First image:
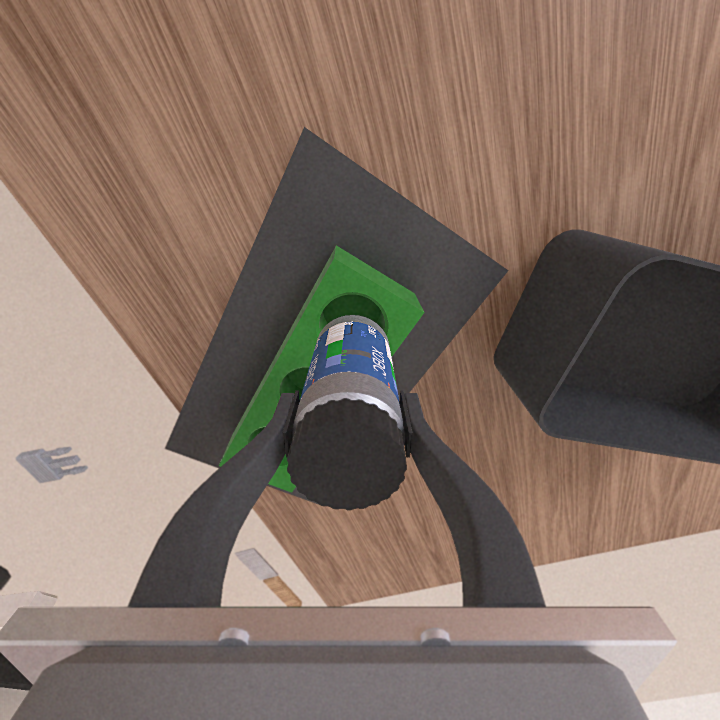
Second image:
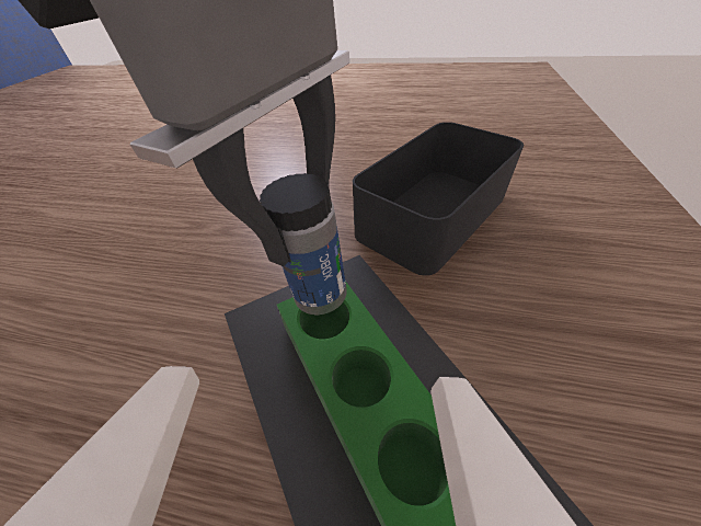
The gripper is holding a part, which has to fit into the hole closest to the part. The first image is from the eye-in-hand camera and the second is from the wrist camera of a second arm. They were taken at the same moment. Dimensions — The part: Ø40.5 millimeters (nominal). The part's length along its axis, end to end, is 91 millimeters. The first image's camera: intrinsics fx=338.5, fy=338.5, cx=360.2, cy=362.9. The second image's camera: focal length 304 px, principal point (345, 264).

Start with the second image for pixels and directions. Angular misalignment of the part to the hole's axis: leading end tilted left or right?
Right
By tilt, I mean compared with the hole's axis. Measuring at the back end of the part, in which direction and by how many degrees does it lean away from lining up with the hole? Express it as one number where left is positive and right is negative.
+3°
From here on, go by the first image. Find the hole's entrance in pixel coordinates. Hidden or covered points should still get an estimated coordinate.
(352, 327)
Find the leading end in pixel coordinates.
(352, 348)
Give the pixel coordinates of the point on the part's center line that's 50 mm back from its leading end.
(350, 397)
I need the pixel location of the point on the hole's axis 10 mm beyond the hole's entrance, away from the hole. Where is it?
(352, 334)
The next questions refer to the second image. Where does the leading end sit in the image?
(320, 294)
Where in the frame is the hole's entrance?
(324, 315)
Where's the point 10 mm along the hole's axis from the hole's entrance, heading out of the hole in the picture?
(323, 308)
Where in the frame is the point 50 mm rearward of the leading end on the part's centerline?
(308, 246)
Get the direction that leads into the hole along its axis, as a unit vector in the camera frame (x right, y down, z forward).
[0.05, 0.69, 0.72]
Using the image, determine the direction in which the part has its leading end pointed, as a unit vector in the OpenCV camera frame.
[0.10, 0.68, 0.72]
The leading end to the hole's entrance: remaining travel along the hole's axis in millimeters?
28.4 mm
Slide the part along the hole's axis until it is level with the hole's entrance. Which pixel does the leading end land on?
(324, 315)
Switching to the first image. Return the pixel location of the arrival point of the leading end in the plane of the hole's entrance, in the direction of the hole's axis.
(352, 327)
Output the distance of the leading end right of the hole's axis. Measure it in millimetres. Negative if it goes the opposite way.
0.2
